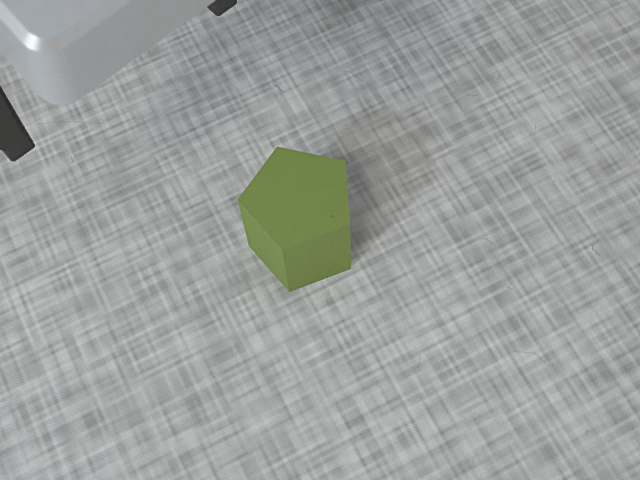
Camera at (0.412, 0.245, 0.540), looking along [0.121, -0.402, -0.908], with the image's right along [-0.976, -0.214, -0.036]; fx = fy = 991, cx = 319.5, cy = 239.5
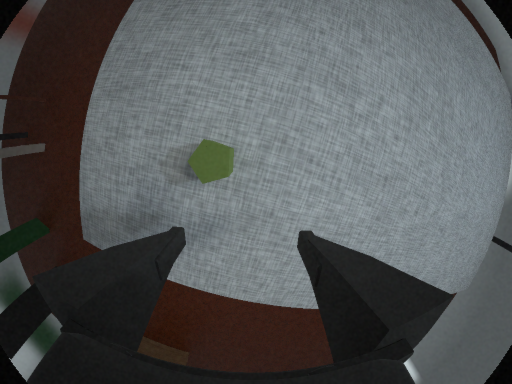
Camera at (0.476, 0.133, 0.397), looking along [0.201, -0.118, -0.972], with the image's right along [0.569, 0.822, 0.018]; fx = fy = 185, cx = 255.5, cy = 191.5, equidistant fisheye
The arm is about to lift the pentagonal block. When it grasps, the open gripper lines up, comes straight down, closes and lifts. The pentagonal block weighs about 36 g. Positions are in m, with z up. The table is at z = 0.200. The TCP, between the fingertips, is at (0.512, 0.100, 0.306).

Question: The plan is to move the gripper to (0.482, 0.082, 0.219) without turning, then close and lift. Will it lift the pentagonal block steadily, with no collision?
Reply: No.

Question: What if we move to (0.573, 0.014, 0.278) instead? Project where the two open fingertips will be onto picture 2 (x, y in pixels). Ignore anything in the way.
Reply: (179, 307) and (242, 314)

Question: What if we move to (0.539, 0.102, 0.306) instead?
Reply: (217, 267) and (320, 266)

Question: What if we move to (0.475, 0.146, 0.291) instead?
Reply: (214, 133) and (323, 138)

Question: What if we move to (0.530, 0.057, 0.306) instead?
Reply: (163, 283) and (255, 292)

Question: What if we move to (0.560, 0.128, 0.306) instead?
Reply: (273, 271) and (364, 263)

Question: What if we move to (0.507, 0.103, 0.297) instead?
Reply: (189, 221) and (295, 224)

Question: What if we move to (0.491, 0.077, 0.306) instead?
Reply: (141, 227) and (243, 234)

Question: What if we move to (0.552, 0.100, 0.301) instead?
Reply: (229, 277) and (323, 275)
